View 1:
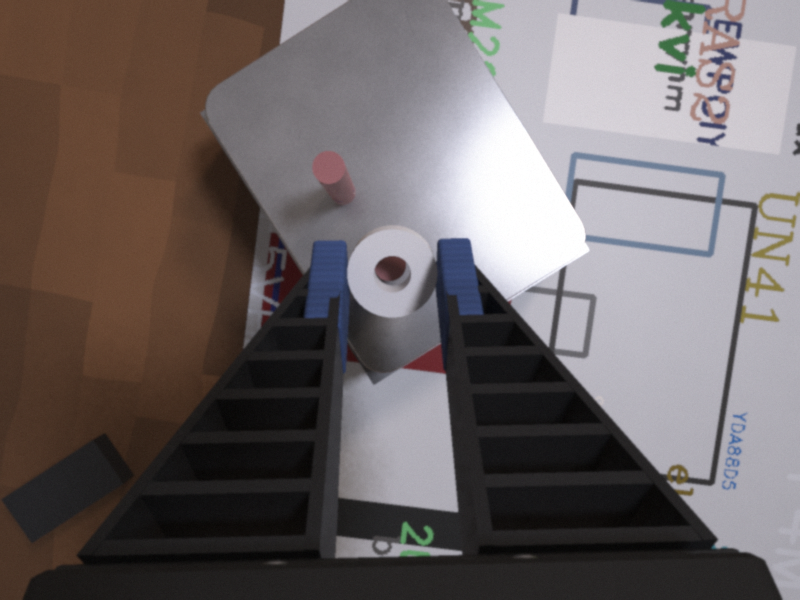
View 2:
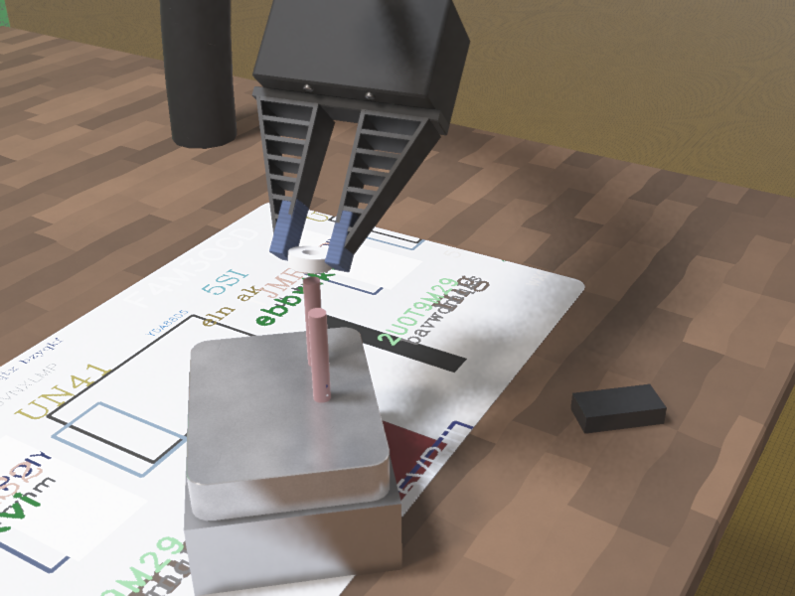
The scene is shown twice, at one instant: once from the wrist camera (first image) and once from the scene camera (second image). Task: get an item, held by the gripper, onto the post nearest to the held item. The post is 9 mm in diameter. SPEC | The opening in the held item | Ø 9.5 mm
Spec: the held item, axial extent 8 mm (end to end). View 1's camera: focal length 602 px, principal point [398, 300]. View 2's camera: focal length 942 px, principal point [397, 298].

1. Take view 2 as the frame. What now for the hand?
Swing the item's rear end 6 degrees to the left and 11 degrees toward the viewer, pivoting on its lower end. Move the item 1.1 mm toward the viewer. Then slide it straight on.
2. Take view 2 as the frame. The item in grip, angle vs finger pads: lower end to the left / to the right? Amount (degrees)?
1 degree left
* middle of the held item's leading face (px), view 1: [392, 267]
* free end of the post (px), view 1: [389, 264]
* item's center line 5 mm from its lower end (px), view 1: [392, 272]
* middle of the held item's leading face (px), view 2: [310, 266]
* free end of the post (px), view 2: [311, 280]
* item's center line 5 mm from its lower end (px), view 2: [310, 257]
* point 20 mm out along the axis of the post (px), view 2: [309, 246]
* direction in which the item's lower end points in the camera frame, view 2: [-0.09, 0.94, 0.33]
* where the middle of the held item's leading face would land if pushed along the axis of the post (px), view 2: [311, 279]
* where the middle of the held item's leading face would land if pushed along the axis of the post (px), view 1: [392, 268]
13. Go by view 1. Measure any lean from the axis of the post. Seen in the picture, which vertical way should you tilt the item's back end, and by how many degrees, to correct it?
Up, 13°
